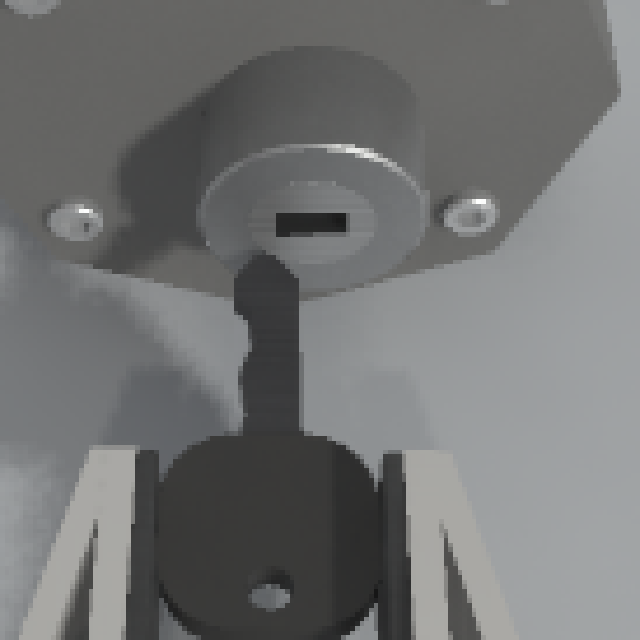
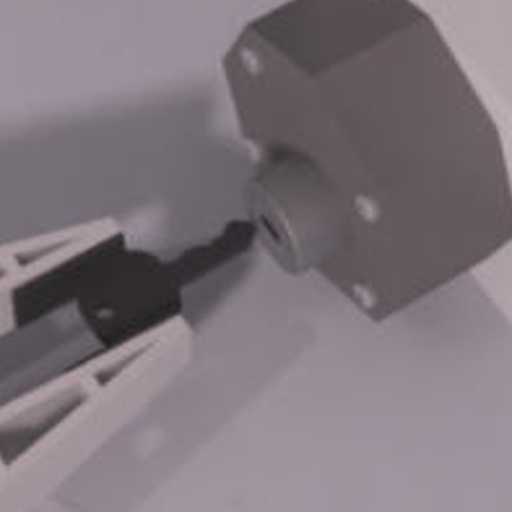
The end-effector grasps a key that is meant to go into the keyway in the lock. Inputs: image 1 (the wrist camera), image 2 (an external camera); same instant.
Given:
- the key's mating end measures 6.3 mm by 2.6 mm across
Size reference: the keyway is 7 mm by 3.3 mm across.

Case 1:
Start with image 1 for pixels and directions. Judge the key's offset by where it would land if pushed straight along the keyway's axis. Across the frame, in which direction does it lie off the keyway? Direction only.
left
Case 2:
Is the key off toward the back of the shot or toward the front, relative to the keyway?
Toward the back
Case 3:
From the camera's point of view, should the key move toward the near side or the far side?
Toward the near side.
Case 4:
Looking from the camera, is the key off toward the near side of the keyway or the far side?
Far side
